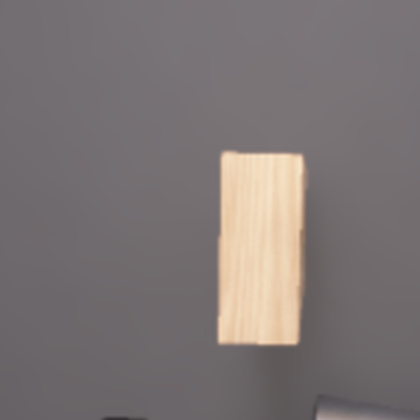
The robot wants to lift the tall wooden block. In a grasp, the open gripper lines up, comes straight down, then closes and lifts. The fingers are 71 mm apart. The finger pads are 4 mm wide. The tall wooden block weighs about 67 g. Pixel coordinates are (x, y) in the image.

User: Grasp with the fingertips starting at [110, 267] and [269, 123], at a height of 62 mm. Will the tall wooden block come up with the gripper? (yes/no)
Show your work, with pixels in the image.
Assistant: Way in: clear.
The fingers overlap it by 33 mm from their tips.
They only catch its edge, so the first finger pushes it aside.
Answer: no
